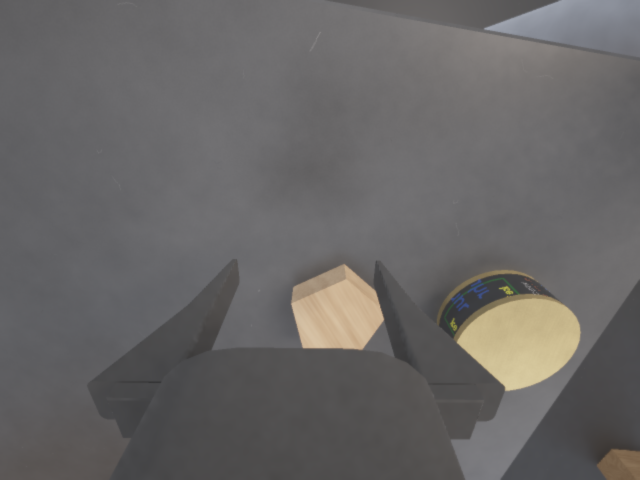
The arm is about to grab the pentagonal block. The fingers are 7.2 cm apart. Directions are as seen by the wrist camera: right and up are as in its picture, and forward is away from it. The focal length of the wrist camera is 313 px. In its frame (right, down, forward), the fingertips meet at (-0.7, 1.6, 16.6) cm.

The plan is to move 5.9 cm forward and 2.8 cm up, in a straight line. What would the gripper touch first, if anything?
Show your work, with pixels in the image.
Path of the gripper's tip: (306, 271) to (309, 223)
Height above the table: 5.6 cm to -0.9 cm
After 5.6 cm, a finger hits the table at (360, 236).
Answer: The table

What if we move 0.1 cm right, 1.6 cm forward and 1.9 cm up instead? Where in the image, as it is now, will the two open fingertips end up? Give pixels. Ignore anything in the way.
(247, 235) and (370, 237)

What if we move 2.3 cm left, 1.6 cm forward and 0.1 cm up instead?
(206, 265) and (330, 266)
